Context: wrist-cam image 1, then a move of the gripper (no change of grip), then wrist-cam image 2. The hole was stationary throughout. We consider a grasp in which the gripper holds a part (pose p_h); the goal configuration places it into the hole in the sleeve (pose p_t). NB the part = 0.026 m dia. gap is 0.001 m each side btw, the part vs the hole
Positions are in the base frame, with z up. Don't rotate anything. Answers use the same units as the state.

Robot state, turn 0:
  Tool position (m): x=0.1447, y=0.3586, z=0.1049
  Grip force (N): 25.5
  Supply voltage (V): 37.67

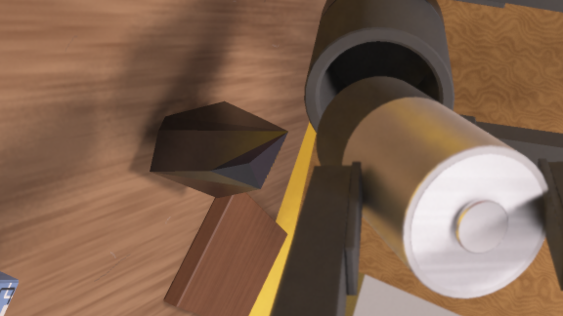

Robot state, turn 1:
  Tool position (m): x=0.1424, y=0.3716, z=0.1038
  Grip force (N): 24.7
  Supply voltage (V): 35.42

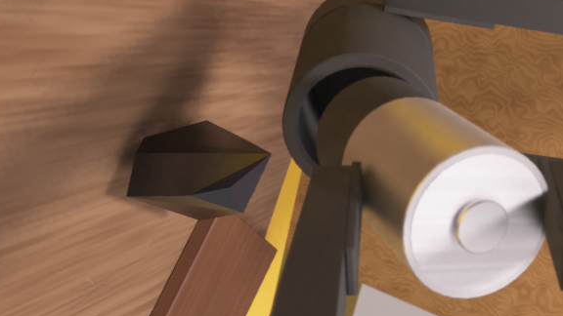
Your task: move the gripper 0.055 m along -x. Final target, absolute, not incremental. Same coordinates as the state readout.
x=0.0874, y=0.3716, z=0.1038
